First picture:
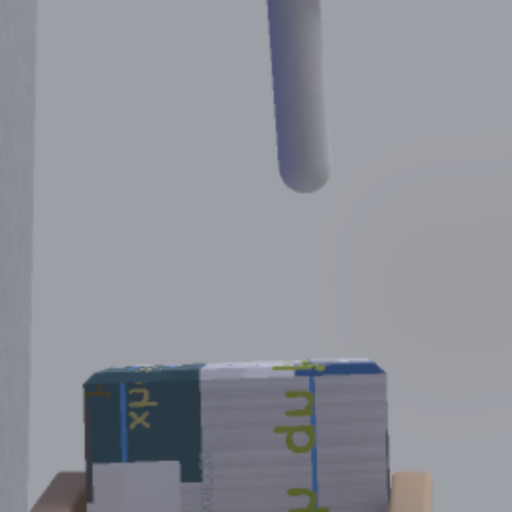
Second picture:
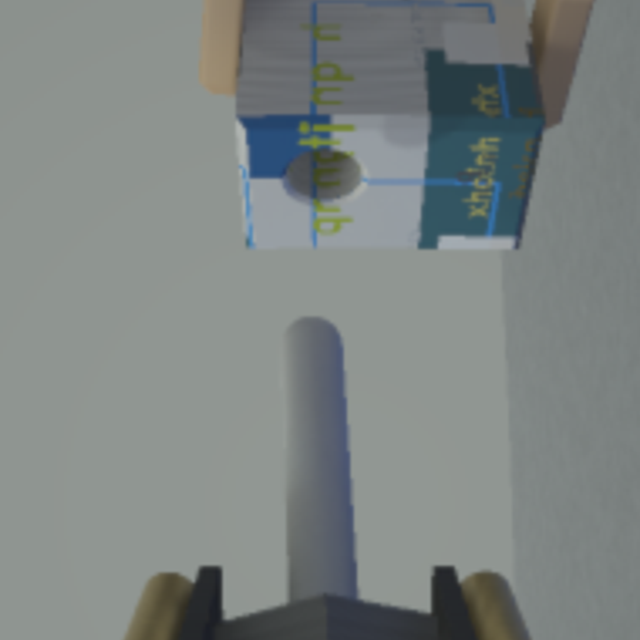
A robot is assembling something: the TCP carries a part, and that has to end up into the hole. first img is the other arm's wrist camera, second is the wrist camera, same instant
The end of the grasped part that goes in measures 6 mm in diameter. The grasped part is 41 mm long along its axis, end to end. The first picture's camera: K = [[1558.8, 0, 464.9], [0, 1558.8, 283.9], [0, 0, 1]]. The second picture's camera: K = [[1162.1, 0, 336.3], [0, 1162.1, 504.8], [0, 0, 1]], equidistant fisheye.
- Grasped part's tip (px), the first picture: x=307, y=192
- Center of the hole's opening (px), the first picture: x=299, y=363
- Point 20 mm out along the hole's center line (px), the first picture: x=294, y=187
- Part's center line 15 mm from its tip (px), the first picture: x=297, y=61
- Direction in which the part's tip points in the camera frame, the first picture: [0.07, 1.00, 0.01]
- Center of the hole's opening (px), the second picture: x=324, y=179
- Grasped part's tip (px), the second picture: x=310, y=322
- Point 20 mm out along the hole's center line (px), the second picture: x=325, y=327
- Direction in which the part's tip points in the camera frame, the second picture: [-0.05, -0.88, 0.47]
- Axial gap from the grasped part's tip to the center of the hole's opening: 19.4 mm
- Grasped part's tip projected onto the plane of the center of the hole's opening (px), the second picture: x=311, y=178
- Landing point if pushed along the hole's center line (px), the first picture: x=312, y=363
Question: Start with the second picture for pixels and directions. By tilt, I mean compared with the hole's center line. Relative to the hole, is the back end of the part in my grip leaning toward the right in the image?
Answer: Yes
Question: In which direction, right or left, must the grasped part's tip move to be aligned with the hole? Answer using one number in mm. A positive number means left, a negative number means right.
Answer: -1.4
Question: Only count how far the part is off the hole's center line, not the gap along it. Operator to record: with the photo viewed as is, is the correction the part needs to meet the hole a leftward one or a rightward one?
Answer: Rightward
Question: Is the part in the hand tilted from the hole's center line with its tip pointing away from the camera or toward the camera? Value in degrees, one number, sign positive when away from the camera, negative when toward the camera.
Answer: 1
